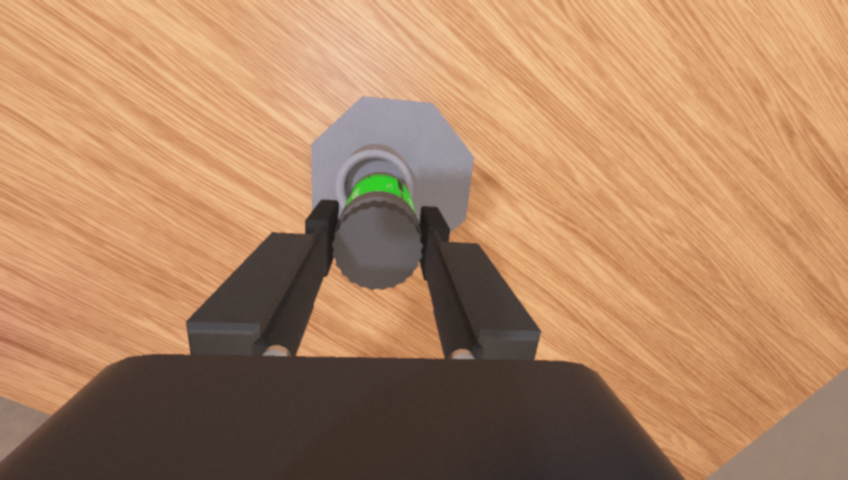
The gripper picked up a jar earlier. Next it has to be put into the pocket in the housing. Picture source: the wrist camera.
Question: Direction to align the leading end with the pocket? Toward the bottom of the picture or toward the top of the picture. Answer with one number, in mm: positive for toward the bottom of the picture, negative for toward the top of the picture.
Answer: -0.5

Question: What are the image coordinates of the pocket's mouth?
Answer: (374, 189)

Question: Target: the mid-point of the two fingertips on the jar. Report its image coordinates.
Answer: (379, 226)

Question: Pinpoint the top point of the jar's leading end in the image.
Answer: (379, 174)

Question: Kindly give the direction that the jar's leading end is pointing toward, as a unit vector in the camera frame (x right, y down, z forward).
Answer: [-0.09, -0.33, 0.94]

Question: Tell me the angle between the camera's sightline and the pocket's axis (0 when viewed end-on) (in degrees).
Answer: 11.7 degrees

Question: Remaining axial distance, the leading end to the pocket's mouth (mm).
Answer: Hard to tell from nearly end-on: roughly 30 to 58 mm. A side view would help.

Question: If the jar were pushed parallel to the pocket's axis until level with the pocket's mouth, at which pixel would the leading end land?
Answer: (381, 189)

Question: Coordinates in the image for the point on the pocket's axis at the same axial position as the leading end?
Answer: (373, 201)
